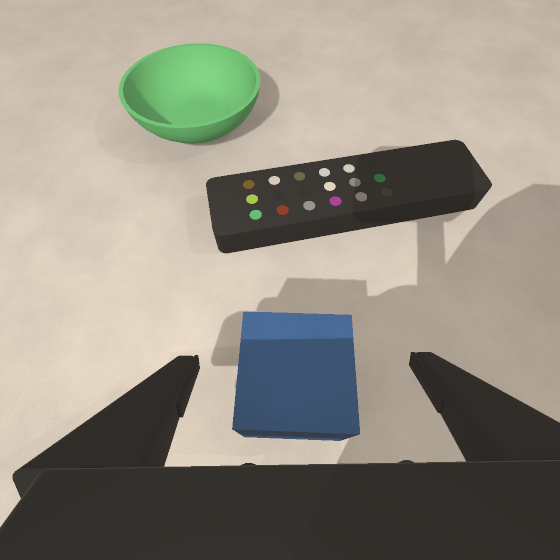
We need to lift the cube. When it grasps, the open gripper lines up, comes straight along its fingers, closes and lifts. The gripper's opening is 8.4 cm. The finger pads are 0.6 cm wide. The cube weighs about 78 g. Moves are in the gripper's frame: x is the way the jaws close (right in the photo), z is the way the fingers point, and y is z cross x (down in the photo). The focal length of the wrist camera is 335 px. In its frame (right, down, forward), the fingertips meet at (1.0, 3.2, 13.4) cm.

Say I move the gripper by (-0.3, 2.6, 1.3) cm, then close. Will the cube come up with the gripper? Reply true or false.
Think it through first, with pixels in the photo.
Open fingertips: (205, 391) and (386, 388)
Their height above the table: 0.9 cm
Way in: clear.
The fingers overlap it by 3.0 cm from their tips.
Width at the pads: 4.4 cm
Once gripped, the pads press on it head-on.
Weight: about 78 g
Center of mass: (294, 379)
The pads can hold that.
Answer: true

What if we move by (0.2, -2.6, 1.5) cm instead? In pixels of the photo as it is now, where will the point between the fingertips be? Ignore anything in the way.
(306, 286)

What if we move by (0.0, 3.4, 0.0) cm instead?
(303, 424)
